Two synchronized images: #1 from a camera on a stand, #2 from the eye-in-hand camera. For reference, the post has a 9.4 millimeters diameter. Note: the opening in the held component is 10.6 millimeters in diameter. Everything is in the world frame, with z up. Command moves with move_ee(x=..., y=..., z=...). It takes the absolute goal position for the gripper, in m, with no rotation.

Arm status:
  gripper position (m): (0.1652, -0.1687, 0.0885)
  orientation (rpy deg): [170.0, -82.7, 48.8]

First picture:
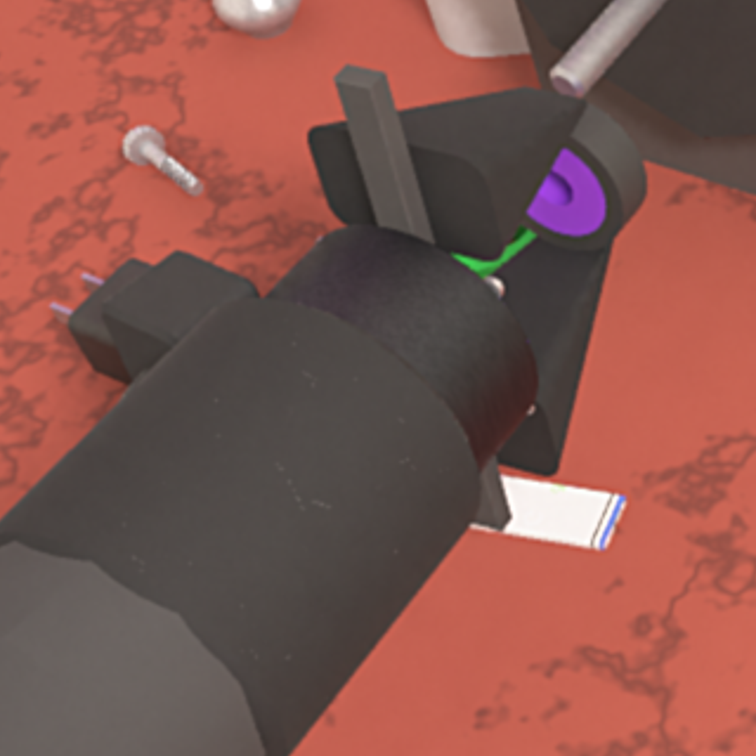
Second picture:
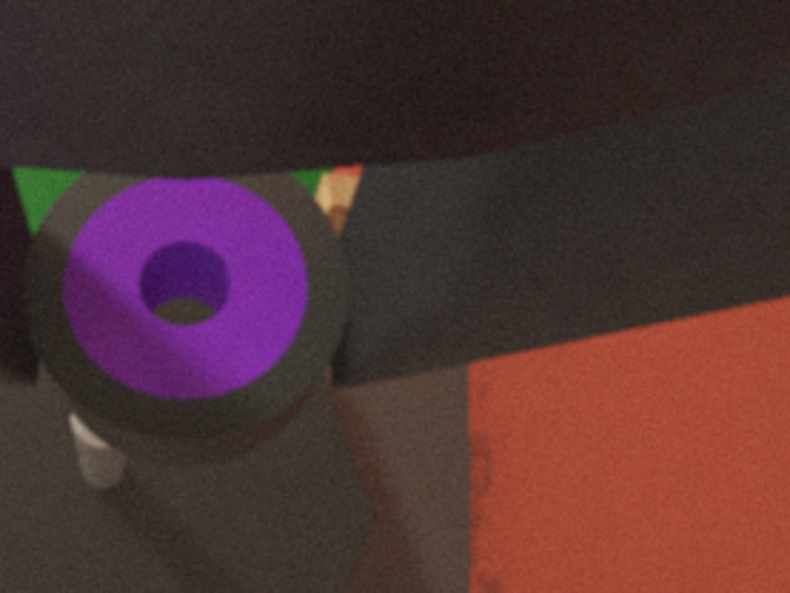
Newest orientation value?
[170.0, -82.7, 48.8]
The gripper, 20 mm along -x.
move_ee(x=0.1452, y=-0.1687, z=0.0885)
